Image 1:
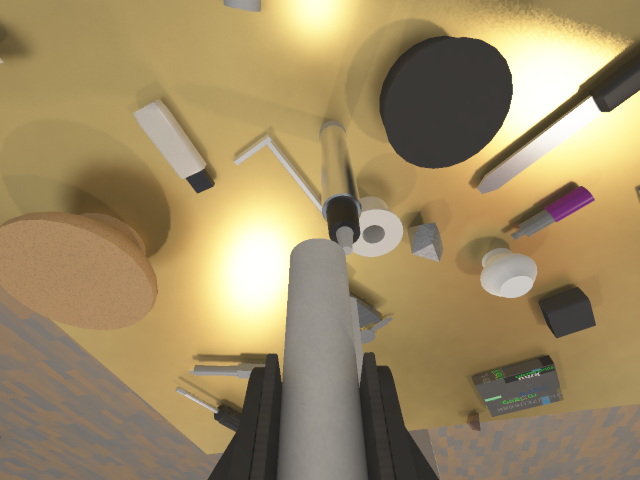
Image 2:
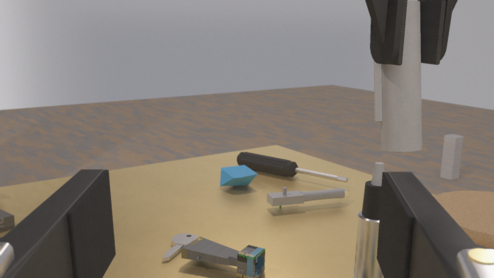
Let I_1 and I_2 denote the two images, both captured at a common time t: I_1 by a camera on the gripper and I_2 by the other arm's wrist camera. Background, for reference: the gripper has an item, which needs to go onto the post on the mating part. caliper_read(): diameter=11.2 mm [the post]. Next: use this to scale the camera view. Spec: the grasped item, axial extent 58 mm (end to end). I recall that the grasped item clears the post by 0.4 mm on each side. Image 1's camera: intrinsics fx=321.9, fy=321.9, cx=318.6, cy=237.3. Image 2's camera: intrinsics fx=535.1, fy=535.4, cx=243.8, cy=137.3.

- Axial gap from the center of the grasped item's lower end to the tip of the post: 5.2 mm
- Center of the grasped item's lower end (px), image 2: x=401, y=150
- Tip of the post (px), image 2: x=379, y=163

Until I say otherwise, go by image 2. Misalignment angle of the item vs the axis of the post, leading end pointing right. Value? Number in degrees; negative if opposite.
6

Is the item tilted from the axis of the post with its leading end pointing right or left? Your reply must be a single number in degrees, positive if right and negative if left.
6

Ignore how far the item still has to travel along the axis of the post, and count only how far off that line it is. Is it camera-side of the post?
No.

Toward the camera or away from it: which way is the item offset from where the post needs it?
Away
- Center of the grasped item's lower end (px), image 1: x=317, y=257
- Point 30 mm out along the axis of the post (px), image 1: x=356, y=335
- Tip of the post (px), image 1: x=346, y=250

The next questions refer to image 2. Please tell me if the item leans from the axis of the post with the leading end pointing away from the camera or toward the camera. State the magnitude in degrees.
Toward, 6°

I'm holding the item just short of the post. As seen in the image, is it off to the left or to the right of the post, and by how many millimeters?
To the right, 8.1 mm

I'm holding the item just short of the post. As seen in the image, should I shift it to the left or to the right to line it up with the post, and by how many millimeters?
To the left, 8.1 mm
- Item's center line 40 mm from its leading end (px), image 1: x=320, y=412
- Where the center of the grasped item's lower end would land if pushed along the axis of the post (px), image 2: x=400, y=162
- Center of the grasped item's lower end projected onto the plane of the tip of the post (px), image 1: x=317, y=245
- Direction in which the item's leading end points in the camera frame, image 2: [0.04, 1.00, 0.09]
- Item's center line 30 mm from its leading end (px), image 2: x=400, y=75
